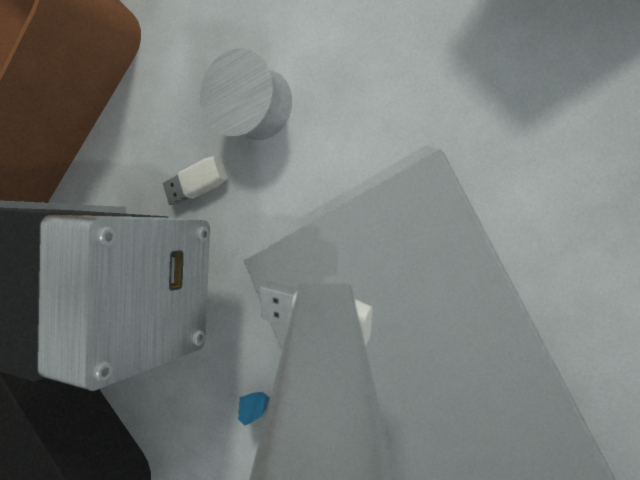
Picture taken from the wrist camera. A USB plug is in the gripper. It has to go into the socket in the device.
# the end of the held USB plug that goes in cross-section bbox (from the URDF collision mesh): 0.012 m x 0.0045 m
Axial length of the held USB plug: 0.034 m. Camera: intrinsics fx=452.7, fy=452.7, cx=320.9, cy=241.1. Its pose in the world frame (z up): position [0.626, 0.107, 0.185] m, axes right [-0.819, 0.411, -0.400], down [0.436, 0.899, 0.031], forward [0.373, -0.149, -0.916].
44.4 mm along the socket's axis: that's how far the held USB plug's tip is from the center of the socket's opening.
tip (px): (263, 299)
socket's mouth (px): (176, 270)
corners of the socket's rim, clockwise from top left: (172, 253), (181, 253), (180, 286), (170, 288)
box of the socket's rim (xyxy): [170, 253, 181, 288]
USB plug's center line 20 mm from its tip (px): (322, 315)
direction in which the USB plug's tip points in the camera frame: [-0.92, -0.19, 0.34]
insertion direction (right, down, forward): [-0.91, -0.07, 0.40]
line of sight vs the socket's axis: 49 degrees
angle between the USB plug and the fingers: 68 degrees
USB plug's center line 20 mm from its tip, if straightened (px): (321, 307)
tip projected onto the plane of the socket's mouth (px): (154, 283)

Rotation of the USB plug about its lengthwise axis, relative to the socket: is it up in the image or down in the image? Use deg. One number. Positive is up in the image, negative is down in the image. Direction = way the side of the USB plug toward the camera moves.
-24

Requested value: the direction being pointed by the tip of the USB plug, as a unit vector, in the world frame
[0.80, -0.60, 0.05]

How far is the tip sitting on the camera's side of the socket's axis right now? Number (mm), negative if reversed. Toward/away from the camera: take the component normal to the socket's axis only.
9.8

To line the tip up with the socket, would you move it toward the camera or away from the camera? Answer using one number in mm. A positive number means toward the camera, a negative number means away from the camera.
-9.8

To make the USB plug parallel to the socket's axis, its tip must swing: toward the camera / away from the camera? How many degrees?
4 degrees away

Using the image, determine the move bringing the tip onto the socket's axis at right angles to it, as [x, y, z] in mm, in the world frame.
[-1.9, -3.3, -10.8]

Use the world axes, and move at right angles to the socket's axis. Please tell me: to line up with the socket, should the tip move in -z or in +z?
-z

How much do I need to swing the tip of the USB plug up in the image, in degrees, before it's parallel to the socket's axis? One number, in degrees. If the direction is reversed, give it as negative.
-6
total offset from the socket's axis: 11.5 mm
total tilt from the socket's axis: 7 degrees
